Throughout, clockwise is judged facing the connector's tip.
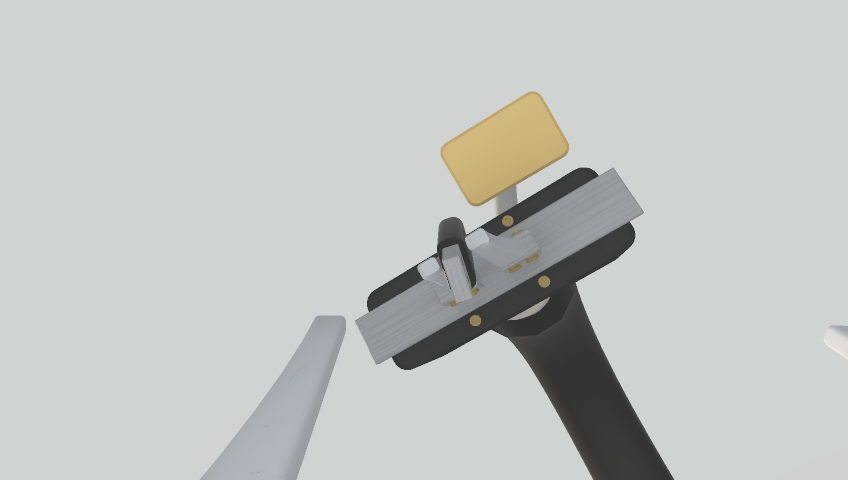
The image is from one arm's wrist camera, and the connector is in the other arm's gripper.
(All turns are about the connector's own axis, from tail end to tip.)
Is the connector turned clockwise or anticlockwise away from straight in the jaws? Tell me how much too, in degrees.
clockwise, 14.2°
